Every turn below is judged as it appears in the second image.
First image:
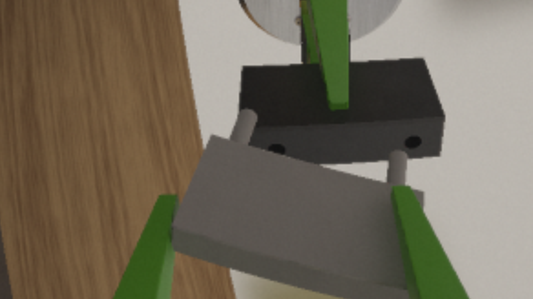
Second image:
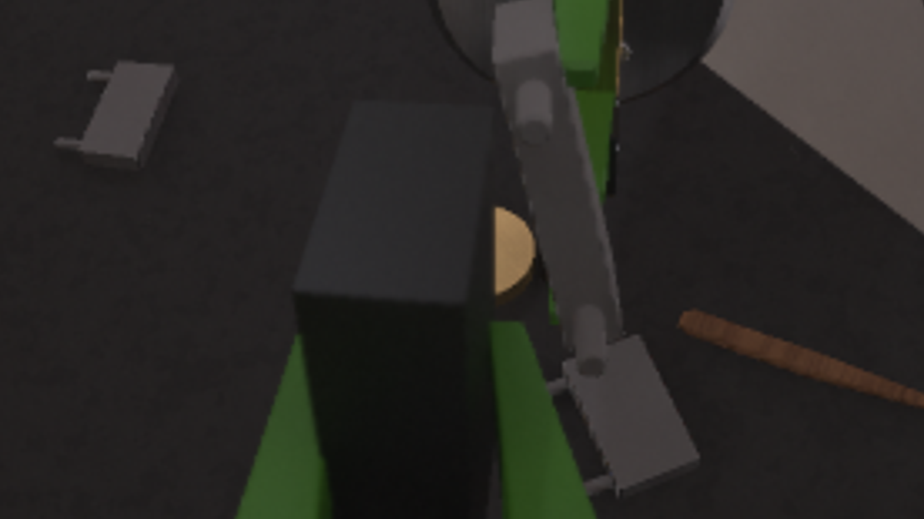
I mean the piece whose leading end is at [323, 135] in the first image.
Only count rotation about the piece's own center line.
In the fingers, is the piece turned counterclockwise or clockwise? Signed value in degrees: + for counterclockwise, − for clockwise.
13
